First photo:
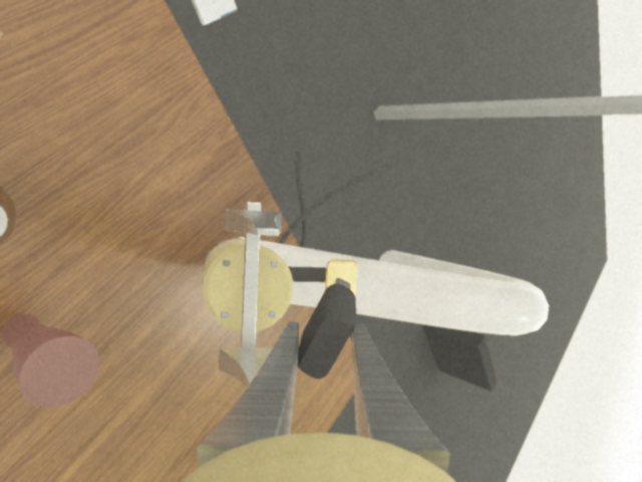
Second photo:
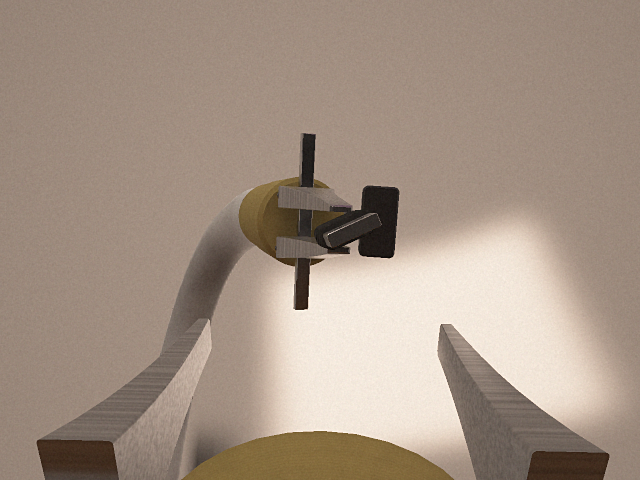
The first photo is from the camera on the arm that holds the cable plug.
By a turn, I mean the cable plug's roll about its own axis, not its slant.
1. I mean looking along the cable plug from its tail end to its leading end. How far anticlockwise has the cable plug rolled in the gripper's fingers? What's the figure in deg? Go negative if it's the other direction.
-26
